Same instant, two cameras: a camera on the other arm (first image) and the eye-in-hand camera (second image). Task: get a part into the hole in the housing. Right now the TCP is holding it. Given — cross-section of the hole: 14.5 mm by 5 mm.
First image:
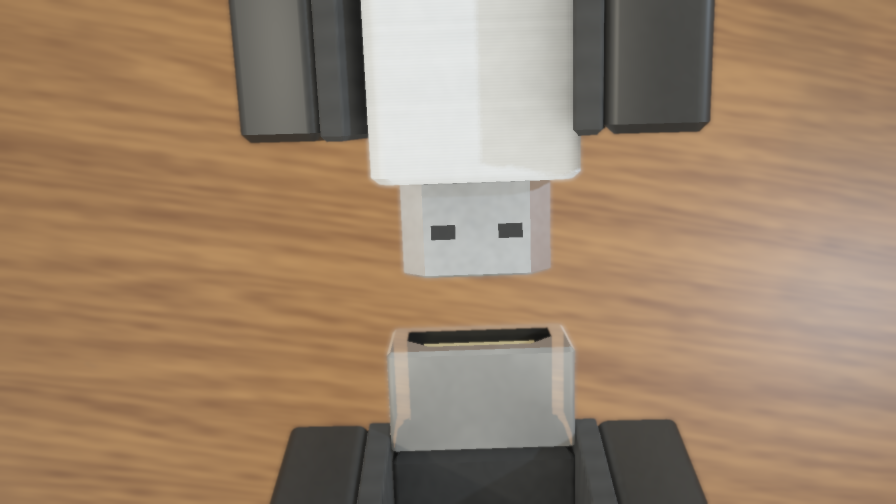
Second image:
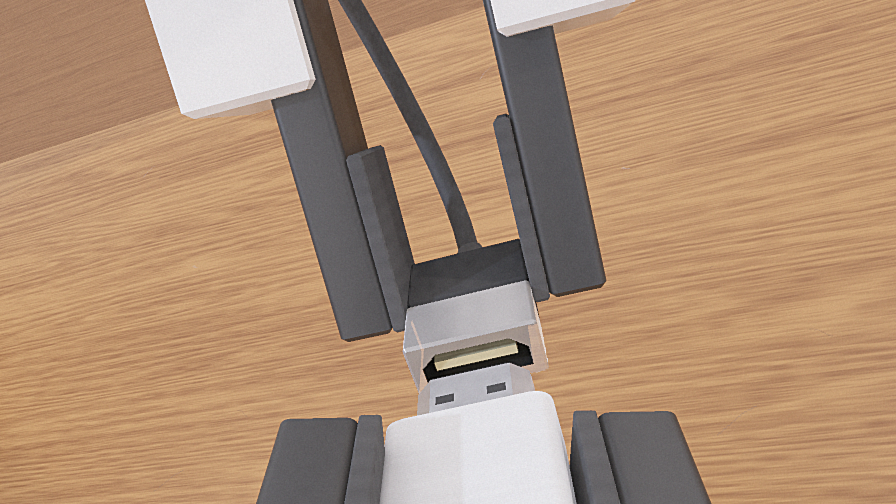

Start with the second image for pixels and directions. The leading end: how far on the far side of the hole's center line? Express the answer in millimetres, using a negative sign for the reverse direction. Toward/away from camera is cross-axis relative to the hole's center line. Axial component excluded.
-2
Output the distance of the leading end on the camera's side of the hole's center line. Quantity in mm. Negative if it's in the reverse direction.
2
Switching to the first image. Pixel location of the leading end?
(477, 271)
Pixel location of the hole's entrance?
(479, 336)
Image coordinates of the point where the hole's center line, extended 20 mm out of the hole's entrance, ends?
(473, 136)
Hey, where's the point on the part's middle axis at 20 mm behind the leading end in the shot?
(471, 55)
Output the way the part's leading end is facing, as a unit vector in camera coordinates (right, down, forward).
[0.03, 0.98, 0.20]
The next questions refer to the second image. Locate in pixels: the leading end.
(474, 384)
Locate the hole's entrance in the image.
(476, 361)
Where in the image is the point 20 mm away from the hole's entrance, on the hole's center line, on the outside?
(481, 476)
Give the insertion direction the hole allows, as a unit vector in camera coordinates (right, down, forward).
[0.00, -0.49, 0.87]
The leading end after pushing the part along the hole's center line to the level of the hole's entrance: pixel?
(472, 348)
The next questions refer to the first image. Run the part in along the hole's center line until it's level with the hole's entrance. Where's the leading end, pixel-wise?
(479, 343)
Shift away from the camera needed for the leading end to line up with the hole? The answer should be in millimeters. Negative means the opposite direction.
2
